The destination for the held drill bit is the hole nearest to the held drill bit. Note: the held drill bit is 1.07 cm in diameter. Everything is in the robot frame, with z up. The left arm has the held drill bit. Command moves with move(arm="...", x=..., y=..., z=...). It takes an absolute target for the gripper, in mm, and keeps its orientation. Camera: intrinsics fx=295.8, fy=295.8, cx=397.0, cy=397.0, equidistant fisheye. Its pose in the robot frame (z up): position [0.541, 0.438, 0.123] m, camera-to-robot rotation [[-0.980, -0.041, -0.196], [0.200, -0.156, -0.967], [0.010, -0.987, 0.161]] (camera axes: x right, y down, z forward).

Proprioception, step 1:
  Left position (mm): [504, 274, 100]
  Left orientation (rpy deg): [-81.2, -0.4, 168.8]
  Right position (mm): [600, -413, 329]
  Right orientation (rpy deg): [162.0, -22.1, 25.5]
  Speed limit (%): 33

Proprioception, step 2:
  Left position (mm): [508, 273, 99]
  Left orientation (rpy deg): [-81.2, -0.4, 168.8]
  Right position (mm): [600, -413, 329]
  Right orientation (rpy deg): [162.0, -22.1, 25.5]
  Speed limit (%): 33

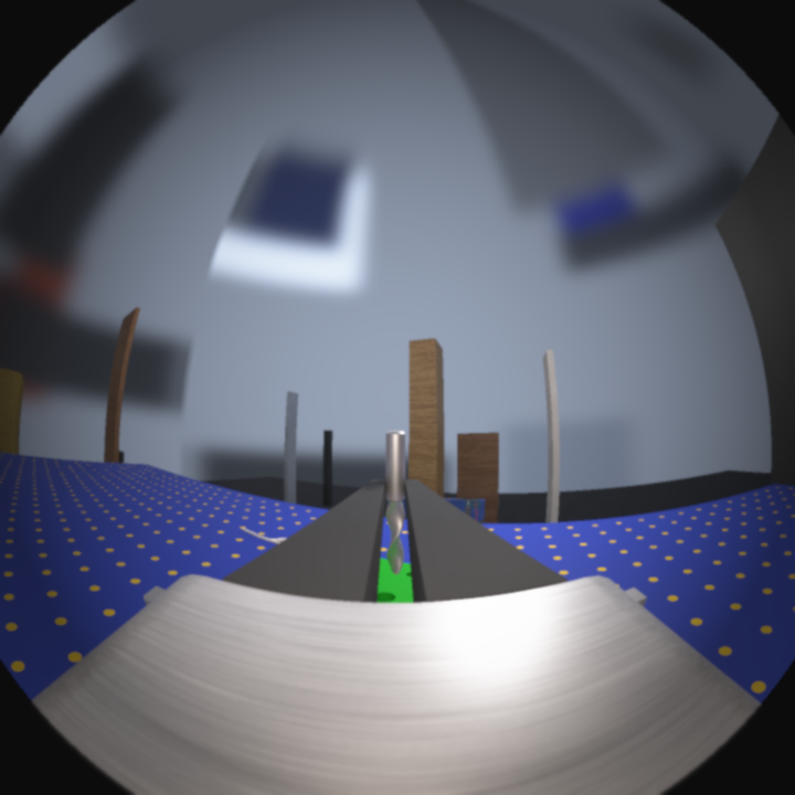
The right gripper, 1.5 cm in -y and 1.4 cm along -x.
move(arm="right", x=586, y=-428, z=329)
